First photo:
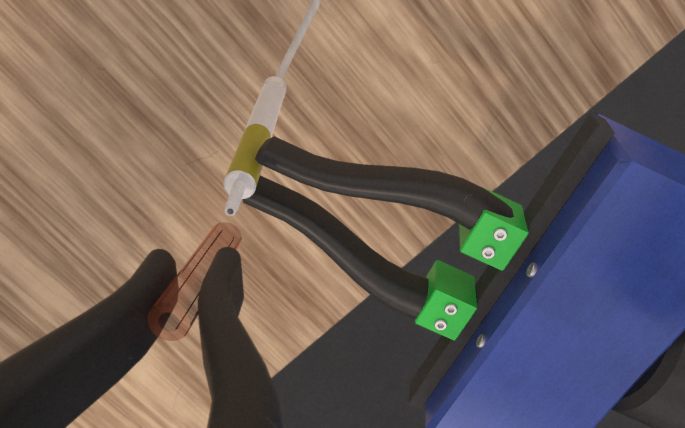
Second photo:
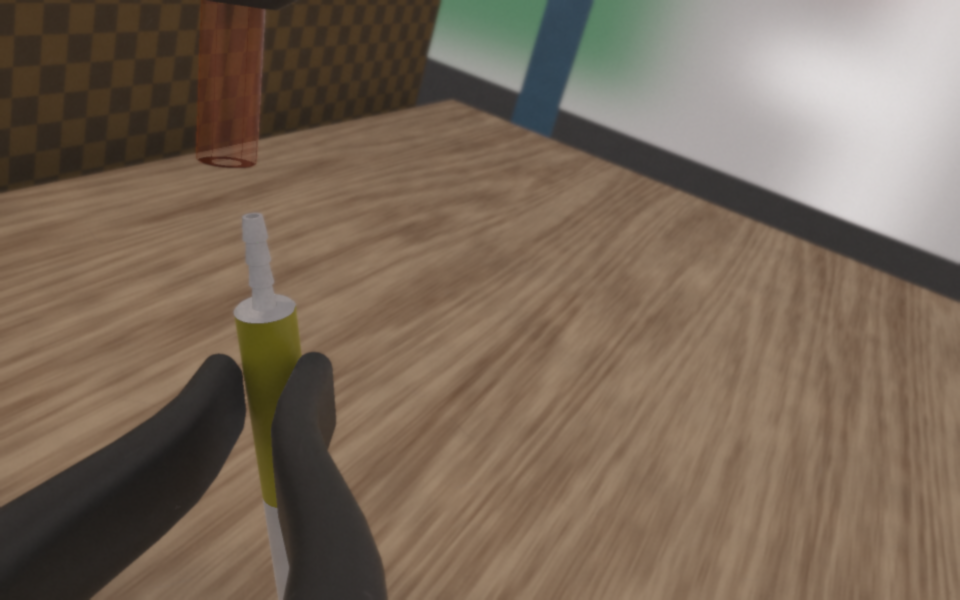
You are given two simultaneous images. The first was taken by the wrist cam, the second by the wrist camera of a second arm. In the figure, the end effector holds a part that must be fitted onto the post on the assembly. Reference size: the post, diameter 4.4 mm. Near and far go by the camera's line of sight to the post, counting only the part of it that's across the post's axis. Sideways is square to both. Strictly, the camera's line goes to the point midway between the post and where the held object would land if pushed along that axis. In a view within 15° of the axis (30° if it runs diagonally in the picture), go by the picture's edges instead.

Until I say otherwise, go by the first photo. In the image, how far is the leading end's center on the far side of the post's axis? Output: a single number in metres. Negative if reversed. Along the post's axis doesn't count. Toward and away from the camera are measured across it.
0.0026
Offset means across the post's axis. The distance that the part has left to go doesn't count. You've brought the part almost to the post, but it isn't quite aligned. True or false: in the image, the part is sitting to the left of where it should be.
False
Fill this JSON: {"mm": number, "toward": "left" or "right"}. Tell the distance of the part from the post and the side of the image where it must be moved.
{"mm": 1.4, "toward": "left"}
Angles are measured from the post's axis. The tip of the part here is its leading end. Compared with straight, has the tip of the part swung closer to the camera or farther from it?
farther
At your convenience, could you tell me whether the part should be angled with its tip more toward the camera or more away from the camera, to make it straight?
Toward
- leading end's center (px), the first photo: [226, 236]
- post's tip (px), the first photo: [230, 211]
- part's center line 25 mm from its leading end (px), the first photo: [202, 272]
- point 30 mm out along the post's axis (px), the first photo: [210, 267]
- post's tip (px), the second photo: [252, 216]
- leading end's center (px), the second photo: [226, 162]
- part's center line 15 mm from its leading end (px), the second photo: [230, 68]
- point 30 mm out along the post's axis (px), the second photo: [227, 34]
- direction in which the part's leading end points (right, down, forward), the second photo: [-0.14, 0.94, 0.32]
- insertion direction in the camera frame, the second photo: [0.01, 0.90, 0.44]
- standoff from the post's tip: 0.0100 m
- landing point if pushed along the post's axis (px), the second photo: [235, 219]
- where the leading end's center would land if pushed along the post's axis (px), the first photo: [232, 219]
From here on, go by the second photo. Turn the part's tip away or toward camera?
away
